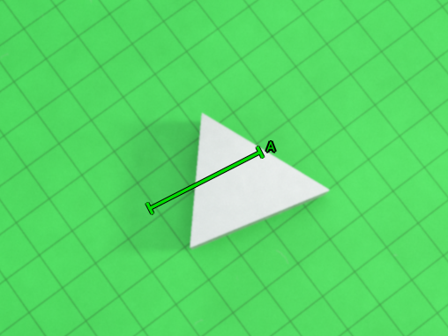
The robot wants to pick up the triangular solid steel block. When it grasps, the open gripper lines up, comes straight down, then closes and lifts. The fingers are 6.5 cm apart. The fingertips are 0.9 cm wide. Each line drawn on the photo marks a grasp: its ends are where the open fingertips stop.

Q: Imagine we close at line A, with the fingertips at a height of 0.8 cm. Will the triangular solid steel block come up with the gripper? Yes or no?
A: No
